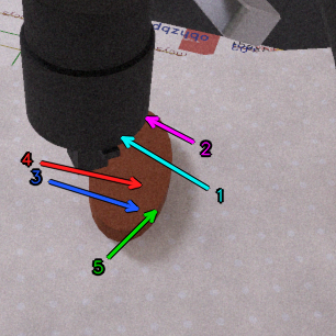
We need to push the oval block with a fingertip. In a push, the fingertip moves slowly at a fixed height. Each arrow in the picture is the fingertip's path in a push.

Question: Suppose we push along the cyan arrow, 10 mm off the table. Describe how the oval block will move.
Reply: It slides, and turns counterclockwise by about 45° (seen from above).
